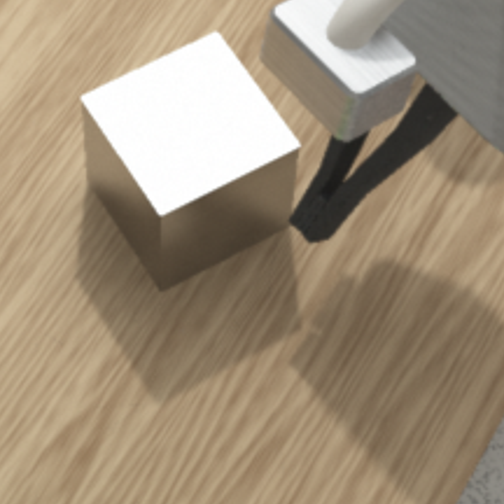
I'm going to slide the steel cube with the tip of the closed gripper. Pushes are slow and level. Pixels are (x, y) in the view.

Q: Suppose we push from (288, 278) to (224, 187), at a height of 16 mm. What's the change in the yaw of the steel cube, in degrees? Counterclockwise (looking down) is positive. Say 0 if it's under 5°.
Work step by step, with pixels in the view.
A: In the view, it goes mostly up.
The center of mass is at (188, 163). Projected to the push's height, it's at (188, 182).
The push's line passes right of the center of mass.
Pushing up, right of the center of mass, turns it counterclockwise.
Answer: 32
